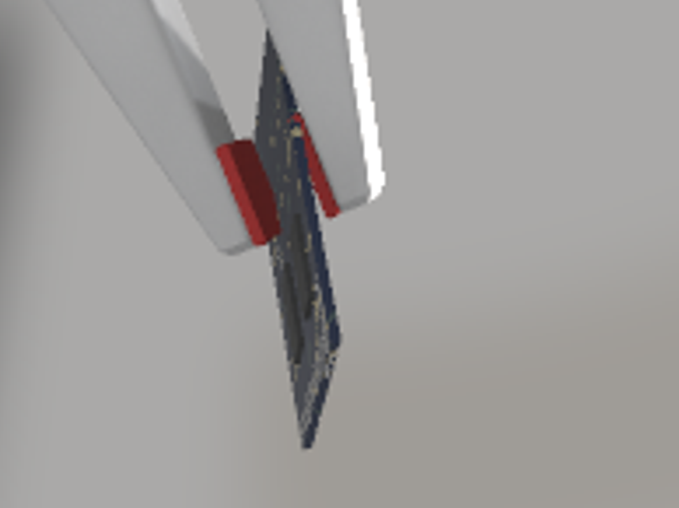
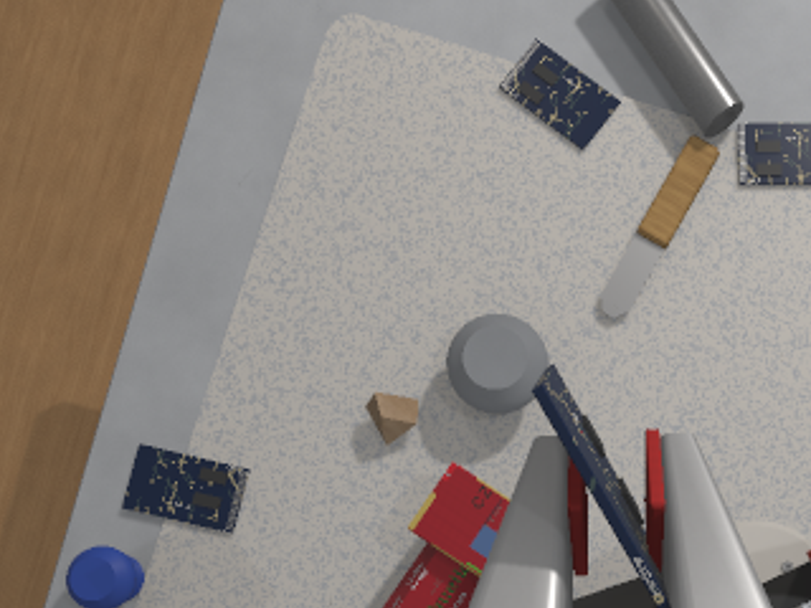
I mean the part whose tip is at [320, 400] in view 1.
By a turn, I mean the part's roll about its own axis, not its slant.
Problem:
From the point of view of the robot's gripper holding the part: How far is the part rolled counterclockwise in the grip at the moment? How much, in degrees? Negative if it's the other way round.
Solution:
27.8
